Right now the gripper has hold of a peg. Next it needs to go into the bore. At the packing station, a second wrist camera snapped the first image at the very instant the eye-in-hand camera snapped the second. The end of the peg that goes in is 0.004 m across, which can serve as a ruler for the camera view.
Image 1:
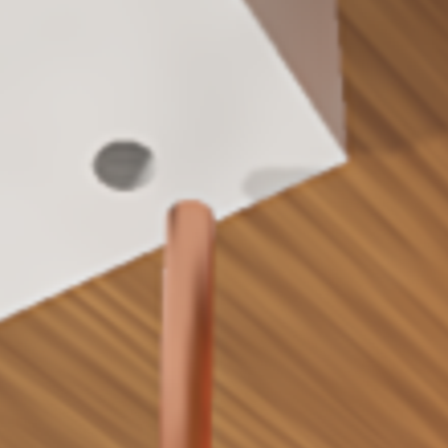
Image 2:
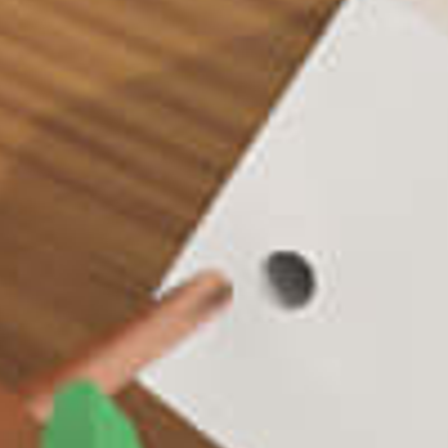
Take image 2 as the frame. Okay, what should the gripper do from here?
Move the peg 5.5 mm right and 0.7 mm up in the image. Then slide it straight in.
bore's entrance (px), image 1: x=125, y=166
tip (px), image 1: x=190, y=218
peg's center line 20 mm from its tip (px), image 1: x=186, y=405
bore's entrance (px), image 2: x=286, y=280
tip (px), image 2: x=211, y=291
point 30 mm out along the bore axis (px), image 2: x=177, y=355
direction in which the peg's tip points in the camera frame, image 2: [0.40, 0.01, 0.92]
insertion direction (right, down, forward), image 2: [0.42, 0.01, 0.91]
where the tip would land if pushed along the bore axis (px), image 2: x=224, y=283
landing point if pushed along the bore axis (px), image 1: x=189, y=183
